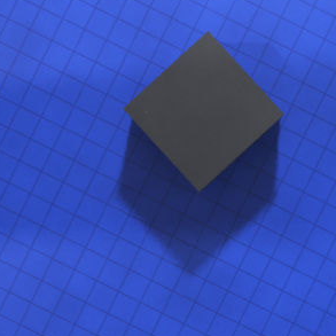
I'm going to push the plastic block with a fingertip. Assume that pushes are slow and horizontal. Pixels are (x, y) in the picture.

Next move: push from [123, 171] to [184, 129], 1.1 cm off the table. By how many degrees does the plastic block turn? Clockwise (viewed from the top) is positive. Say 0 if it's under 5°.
0
